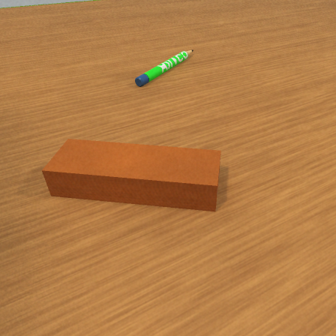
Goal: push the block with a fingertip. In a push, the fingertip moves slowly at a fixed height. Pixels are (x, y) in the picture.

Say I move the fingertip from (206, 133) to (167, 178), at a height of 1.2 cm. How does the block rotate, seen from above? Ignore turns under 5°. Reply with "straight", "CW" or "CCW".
CW
